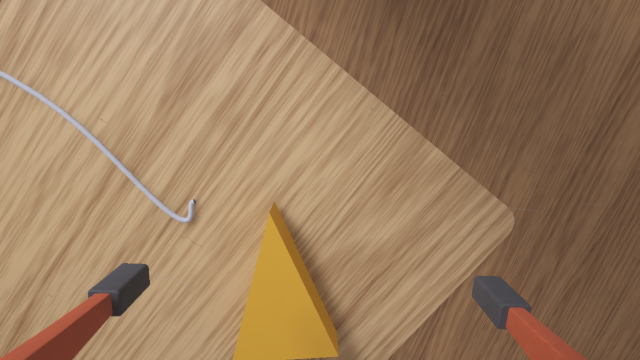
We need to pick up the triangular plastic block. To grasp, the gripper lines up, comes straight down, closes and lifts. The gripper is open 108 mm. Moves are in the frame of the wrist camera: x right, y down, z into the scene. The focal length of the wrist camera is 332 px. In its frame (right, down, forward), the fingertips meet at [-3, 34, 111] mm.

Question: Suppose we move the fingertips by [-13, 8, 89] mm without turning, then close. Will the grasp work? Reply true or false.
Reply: true

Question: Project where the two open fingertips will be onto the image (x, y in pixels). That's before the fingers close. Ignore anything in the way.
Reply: [205, 245] and [383, 251]

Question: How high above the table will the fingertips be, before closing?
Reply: 12 mm

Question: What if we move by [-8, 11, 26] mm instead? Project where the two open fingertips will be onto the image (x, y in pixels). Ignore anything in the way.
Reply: [162, 282] and [423, 291]
